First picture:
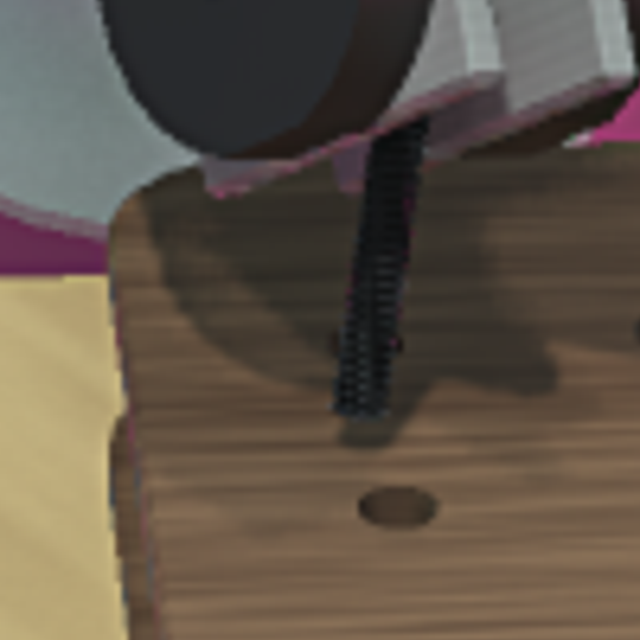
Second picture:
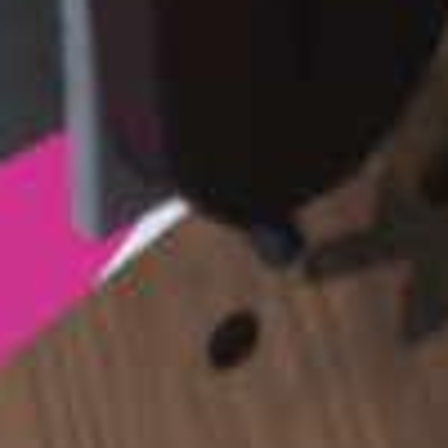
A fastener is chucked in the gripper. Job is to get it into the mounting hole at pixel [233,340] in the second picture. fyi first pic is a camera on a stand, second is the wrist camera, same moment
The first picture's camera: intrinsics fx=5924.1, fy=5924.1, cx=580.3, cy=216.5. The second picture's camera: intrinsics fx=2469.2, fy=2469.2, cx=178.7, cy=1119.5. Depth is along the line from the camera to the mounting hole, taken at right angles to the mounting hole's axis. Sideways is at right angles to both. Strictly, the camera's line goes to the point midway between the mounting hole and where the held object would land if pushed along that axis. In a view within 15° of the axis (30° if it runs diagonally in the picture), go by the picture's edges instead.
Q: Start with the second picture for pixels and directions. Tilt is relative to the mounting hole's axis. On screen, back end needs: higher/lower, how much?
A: Lower, 11.5°

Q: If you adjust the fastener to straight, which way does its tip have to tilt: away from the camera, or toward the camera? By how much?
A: Toward the camera, 15.3 degrees

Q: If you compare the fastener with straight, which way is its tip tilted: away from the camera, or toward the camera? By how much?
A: Away from the camera, 15.3 degrees

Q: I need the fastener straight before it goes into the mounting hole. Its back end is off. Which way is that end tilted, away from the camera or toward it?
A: Toward the camera.

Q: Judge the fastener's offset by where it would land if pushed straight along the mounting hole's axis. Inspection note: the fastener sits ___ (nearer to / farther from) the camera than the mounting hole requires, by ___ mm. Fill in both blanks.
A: Nearer to, 0.9 mm

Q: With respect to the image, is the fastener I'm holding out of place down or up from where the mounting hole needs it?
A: up
